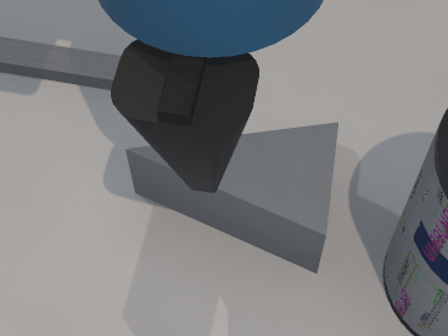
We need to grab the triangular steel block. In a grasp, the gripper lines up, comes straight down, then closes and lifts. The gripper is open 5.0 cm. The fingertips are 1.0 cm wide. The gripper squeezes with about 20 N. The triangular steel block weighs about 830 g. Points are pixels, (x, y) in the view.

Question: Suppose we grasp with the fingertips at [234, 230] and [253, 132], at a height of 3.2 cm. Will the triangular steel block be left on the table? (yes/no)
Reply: no
